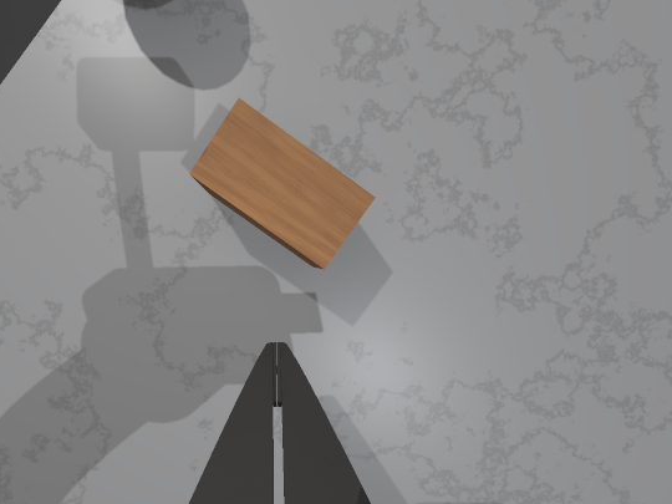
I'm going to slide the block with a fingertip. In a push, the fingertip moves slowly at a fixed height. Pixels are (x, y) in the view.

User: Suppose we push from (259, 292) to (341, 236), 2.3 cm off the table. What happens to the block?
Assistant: It slides, and turns counterclockwise by about 25° (seen from above).
